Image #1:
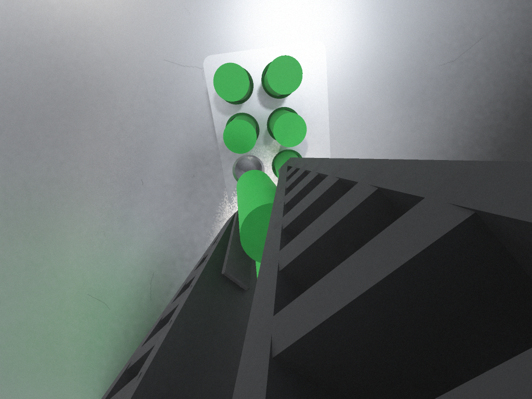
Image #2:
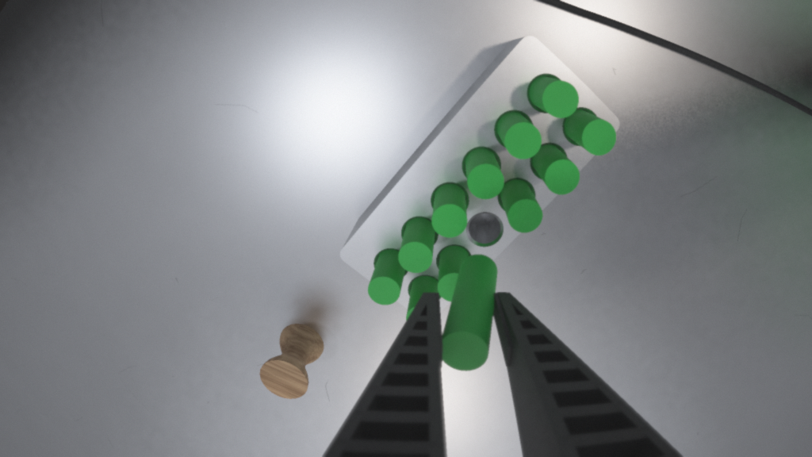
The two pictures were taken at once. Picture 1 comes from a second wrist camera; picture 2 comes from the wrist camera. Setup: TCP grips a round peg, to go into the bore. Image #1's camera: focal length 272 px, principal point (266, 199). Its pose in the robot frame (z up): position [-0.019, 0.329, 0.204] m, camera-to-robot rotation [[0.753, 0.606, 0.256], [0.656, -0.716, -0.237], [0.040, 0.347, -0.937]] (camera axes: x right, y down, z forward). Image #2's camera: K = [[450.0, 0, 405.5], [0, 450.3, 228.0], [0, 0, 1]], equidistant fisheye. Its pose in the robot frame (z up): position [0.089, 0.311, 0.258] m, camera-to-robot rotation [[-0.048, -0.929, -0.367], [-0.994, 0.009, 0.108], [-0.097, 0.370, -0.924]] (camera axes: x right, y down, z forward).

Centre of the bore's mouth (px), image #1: (248, 170)
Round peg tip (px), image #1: (254, 187)
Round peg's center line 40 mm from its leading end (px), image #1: (265, 216)
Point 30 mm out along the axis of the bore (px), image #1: (247, 186)
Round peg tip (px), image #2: (478, 271)
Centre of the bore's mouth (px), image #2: (484, 229)
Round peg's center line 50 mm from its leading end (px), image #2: (465, 343)
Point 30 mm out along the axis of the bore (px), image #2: (489, 255)
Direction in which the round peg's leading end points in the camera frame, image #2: [0.23, -0.38, 0.90]
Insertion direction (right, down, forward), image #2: [0.10, -0.37, 0.92]
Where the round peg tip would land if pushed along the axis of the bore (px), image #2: (474, 229)
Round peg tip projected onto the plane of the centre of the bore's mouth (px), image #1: (254, 163)

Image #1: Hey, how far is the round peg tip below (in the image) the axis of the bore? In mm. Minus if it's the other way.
-4.1
